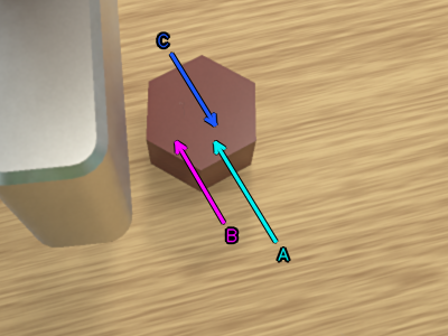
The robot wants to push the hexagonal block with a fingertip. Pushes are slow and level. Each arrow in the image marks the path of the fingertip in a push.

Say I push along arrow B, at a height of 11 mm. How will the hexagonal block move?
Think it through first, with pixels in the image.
The push goes from [223, 222] to [176, 142].
In the image, it goes mostly up.
The center of mass is at [201, 124].
The push's line passes left of the center of mass.
Pushing up, left of the center of mass, turns it clockwise.
Answer: It slides, and turns clockwise by about 35° (seen from above).
